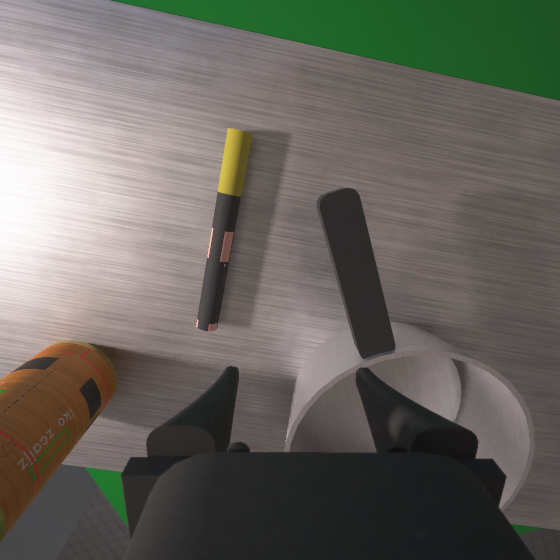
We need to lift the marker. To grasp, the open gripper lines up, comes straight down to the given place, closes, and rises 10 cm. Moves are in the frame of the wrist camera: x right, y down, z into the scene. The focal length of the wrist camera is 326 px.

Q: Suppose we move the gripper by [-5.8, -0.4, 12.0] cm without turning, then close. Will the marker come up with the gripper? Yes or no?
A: Yes

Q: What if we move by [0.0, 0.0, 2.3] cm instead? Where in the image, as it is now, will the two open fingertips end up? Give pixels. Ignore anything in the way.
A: [245, 360] and [344, 361]

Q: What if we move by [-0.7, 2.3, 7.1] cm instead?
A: [242, 378] and [318, 378]
